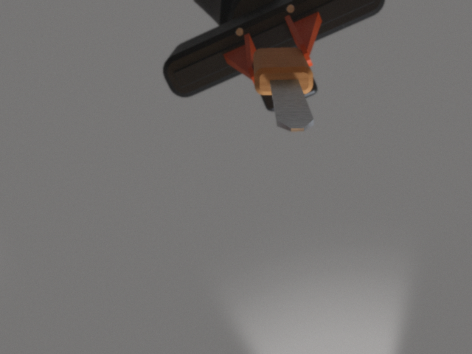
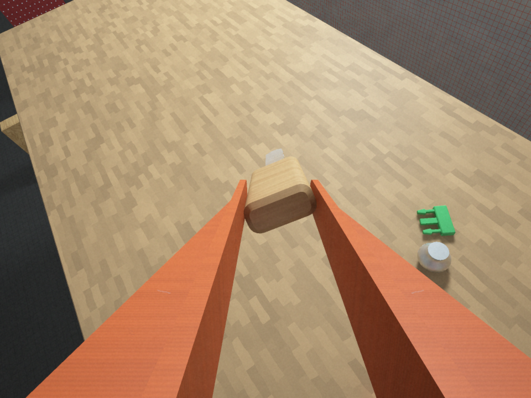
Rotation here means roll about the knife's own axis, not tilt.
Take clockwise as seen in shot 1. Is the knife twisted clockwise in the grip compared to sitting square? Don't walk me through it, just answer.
Yes

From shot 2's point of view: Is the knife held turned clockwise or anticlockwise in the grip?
Anticlockwise

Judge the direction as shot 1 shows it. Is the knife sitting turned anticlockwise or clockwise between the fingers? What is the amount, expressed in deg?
22° clockwise

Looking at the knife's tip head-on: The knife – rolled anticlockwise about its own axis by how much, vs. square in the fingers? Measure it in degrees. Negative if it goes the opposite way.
-22
